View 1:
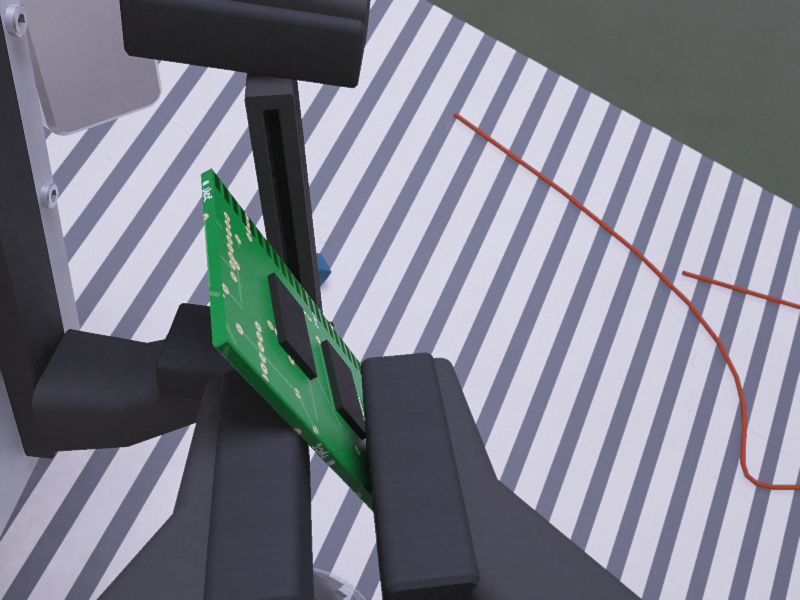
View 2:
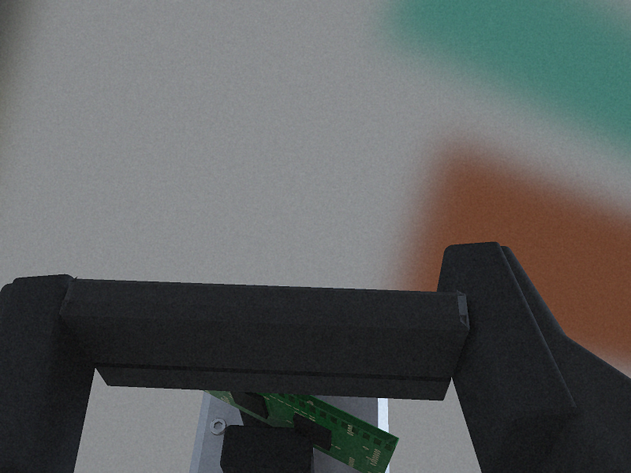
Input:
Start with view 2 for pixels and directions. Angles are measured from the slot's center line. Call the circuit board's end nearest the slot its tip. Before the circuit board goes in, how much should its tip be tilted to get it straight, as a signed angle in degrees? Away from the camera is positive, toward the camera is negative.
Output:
+6.7°
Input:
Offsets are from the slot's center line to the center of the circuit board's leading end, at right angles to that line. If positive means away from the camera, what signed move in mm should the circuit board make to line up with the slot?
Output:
-2 mm
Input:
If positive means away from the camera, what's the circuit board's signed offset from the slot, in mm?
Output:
+2 mm
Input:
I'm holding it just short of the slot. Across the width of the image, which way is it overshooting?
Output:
To the left.
